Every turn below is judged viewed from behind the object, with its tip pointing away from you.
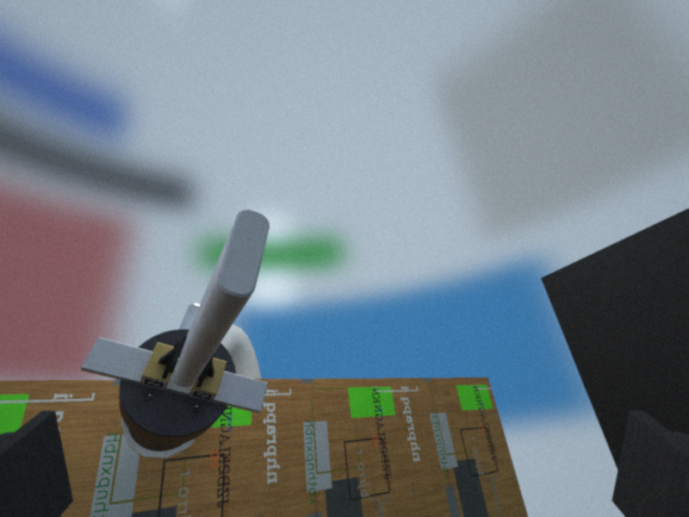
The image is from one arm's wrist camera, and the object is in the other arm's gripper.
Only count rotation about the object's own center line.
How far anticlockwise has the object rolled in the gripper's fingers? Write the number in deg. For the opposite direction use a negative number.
-4
